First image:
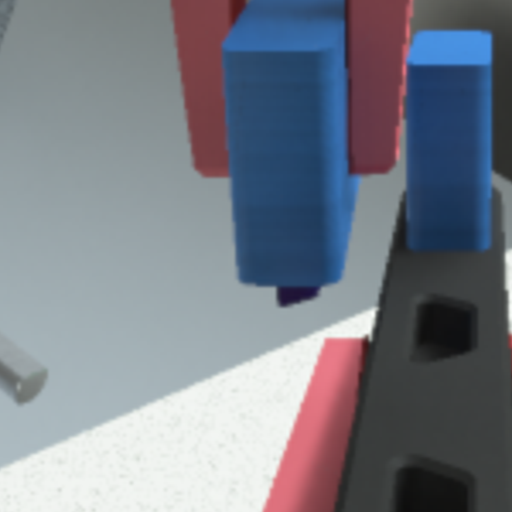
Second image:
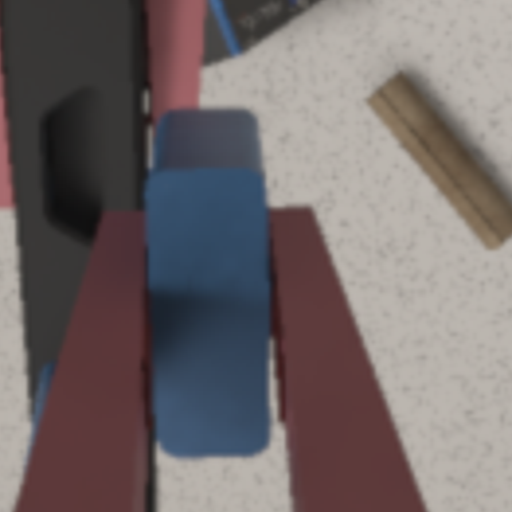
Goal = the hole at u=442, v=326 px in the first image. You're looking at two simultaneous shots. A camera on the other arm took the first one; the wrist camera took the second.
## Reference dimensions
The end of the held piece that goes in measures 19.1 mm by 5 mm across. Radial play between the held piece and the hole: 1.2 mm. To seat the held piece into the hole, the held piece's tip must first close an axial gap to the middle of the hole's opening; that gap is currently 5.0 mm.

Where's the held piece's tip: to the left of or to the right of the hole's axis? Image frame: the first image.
left

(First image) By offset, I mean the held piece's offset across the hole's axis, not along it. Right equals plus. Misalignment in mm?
-17.5 mm

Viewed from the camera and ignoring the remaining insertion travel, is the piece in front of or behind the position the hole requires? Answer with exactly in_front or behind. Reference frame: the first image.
behind

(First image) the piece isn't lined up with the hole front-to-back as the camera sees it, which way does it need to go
forward, toward the camera

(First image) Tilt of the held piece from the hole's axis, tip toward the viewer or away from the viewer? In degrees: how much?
away, 7.5°

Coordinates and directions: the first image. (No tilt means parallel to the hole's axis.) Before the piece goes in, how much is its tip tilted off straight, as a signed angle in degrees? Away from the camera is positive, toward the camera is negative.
+7.5°

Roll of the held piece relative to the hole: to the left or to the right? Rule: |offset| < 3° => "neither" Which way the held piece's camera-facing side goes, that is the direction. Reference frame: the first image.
neither

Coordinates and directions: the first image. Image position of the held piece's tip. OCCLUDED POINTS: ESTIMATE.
(305, 274)

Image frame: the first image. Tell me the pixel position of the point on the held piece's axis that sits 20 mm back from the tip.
(298, 129)

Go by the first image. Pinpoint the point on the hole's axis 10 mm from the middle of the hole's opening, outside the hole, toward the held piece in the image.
(442, 251)

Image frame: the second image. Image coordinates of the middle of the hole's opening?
(74, 169)

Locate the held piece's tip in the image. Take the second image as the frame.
(211, 219)

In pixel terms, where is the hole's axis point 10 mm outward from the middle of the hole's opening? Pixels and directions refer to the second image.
(68, 200)

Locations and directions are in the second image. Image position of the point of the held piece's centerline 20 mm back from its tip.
(210, 271)

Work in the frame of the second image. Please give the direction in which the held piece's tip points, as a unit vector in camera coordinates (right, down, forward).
[0.00, -0.26, 0.97]

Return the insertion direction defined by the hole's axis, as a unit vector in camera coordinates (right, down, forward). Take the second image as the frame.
[-0.01, -0.38, 0.92]

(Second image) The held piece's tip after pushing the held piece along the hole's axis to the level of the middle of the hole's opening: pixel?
(211, 204)

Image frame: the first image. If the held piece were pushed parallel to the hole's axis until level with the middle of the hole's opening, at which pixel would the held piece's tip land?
(306, 309)

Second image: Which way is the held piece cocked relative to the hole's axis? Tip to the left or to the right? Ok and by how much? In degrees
right, 1.5°

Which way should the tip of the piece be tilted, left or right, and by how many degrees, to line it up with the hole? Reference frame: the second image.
Left, 1.5 degrees
